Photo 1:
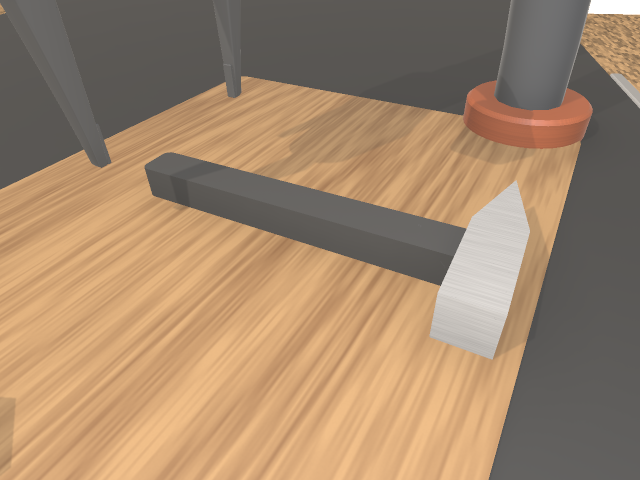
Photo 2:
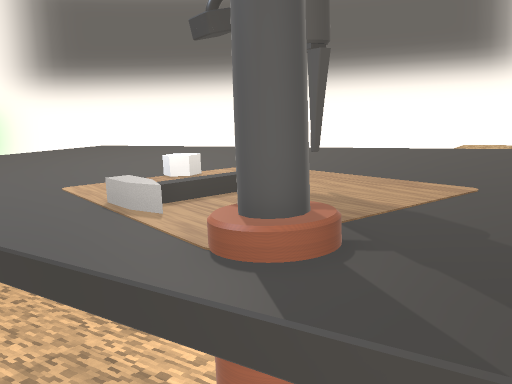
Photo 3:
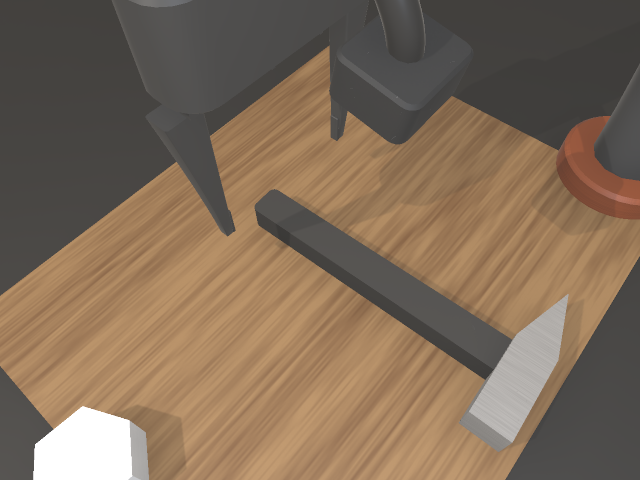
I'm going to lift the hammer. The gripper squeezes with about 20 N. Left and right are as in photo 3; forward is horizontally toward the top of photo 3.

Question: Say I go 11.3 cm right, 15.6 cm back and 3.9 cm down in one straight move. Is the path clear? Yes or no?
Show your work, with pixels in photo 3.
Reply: Path of the gripper's tip: (286, 181) to (477, 432)
Height above the table: 4.1 cm to 0.2 cm
After 17.9 cm, a finger hits the hammer at (519, 332).
Answer: No
